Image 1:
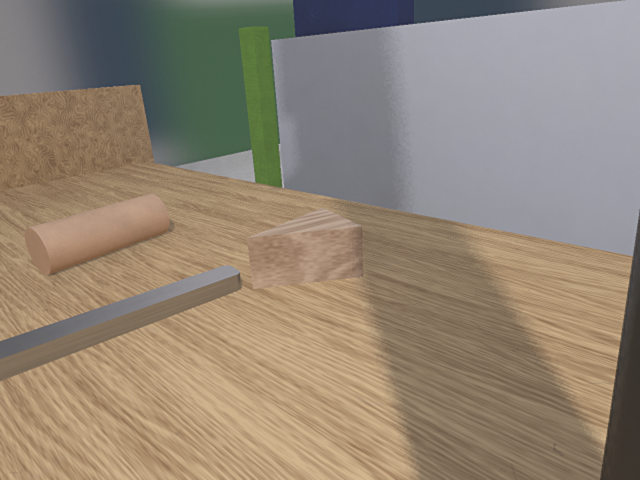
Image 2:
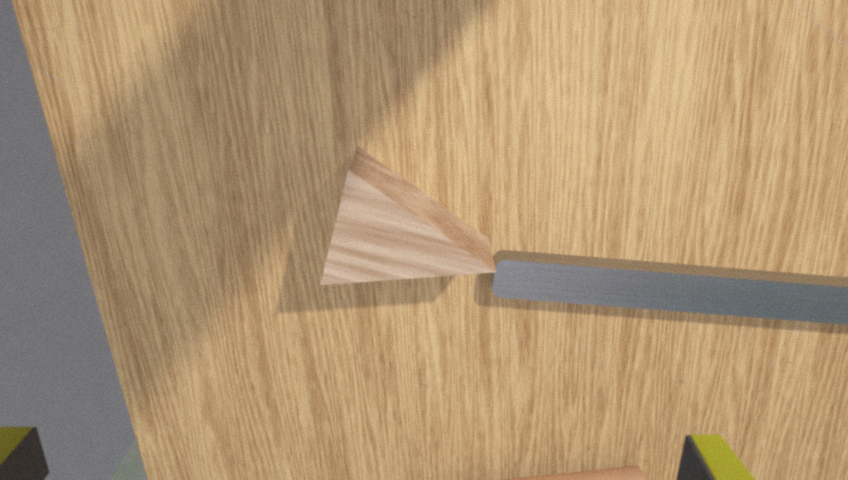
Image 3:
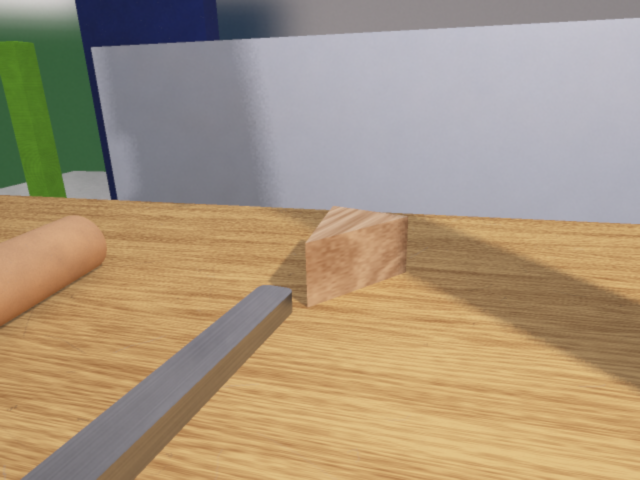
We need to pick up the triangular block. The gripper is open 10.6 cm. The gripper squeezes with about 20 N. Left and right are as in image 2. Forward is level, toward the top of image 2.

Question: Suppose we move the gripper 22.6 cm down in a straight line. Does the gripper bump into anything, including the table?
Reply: Yes.
